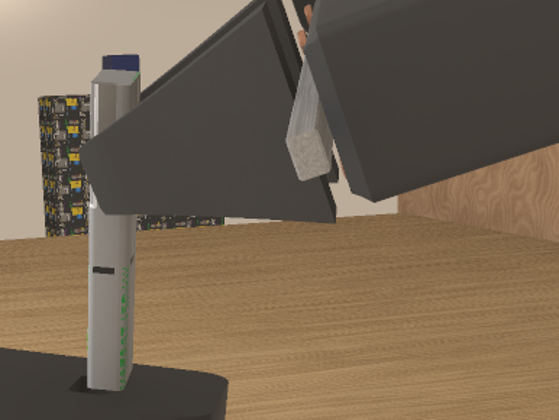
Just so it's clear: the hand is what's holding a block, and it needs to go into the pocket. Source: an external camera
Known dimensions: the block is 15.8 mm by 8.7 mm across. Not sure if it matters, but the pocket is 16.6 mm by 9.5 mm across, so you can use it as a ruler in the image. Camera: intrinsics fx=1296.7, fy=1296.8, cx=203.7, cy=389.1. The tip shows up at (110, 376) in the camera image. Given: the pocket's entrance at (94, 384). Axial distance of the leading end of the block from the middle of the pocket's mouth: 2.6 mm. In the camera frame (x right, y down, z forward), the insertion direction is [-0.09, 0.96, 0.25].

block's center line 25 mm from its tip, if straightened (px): (117, 273)
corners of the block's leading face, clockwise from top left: (98, 361), (133, 364), (122, 391), (86, 388)
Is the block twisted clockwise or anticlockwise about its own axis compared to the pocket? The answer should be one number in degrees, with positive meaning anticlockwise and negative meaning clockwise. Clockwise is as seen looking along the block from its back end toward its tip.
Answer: 3
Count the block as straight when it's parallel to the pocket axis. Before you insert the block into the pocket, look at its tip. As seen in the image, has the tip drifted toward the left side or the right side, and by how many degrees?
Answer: The right side, 3 degrees
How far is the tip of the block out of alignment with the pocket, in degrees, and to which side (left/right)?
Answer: 3 degrees, right
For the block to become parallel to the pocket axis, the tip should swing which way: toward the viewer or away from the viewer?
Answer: toward
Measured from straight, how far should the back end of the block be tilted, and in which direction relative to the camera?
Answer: 10°, away from the camera
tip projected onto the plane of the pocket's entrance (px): (109, 386)
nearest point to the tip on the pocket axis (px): (94, 374)
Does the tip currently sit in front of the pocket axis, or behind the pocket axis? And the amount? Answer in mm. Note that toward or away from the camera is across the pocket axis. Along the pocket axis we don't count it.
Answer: 1 mm in front
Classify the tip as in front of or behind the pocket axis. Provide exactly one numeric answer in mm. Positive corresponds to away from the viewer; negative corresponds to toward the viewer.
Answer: -1
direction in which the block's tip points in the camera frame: [-0.05, 0.91, 0.42]
